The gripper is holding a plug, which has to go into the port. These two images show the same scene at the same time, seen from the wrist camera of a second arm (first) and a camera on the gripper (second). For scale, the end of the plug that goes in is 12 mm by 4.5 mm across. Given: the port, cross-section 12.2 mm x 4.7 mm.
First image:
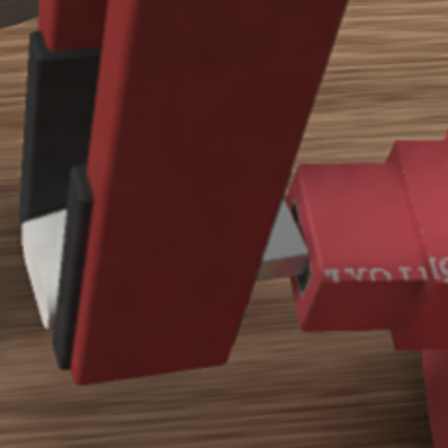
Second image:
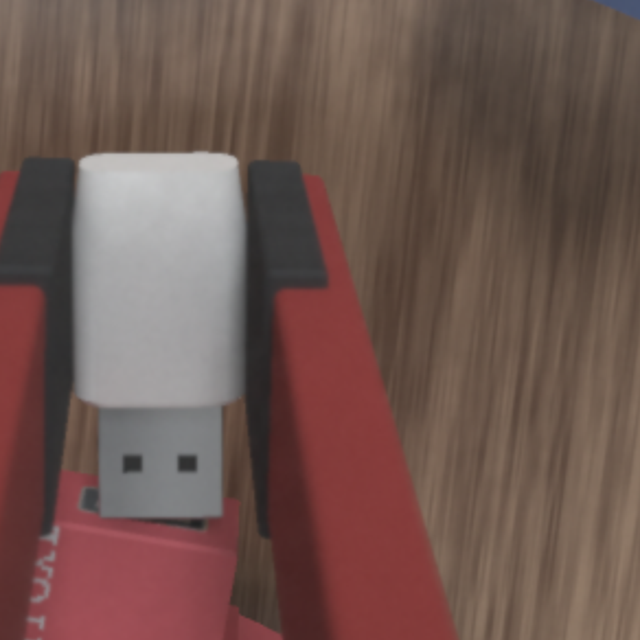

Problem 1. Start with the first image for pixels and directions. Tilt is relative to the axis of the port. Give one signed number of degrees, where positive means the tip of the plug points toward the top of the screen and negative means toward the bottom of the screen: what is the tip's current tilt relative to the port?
9

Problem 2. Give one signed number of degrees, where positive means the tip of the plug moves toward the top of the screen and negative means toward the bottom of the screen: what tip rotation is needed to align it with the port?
-9

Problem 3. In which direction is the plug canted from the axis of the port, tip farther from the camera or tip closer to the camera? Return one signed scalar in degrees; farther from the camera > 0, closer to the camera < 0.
4

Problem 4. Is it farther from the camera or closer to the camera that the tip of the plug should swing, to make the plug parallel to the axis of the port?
closer

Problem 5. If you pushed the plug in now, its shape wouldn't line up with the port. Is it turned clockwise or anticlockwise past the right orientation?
It's turned anticlockwise past it.

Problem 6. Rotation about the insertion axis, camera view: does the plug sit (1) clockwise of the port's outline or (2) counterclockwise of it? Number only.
2
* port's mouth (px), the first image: [298, 248]
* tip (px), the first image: [291, 229]
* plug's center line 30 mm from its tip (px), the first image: [71, 268]
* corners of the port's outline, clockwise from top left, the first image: [294, 200], [311, 275], [302, 296], [286, 222]
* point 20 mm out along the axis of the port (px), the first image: [149, 251]
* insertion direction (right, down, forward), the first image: [1.00, -0.02, 0.02]
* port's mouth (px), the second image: [143, 508]
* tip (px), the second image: [160, 509]
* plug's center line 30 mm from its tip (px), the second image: [158, 212]
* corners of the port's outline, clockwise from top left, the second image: [85, 487], [205, 508], [204, 530], [80, 509]
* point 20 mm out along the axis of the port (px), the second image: [176, 319]
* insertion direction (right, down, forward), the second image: [-0.16, 0.97, 0.18]
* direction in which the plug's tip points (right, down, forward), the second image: [0.00, 0.99, 0.14]
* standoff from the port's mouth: 1 mm
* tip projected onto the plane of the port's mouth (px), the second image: [158, 520]
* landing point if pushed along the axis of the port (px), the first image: [299, 229]
